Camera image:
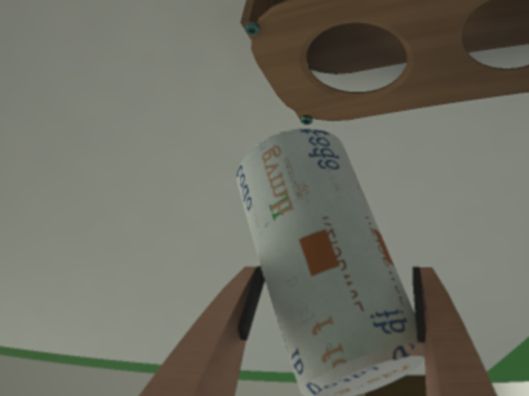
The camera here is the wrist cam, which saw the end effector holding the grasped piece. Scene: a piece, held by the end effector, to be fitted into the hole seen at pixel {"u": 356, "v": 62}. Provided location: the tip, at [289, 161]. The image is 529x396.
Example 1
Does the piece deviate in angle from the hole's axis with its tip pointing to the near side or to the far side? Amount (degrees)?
3° to the far side
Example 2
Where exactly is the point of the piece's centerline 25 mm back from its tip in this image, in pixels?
[316, 239]
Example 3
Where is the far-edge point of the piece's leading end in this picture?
[290, 188]
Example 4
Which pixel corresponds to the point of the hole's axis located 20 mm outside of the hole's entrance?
[355, 111]
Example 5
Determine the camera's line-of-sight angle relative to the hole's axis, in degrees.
45
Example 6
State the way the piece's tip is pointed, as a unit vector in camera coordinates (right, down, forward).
[-0.35, -0.83, 0.44]
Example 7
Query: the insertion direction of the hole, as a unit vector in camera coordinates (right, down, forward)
[-0.01, -0.89, 0.46]
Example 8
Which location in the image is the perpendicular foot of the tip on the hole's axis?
[353, 161]
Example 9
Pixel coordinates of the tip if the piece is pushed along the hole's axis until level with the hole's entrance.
[300, 62]
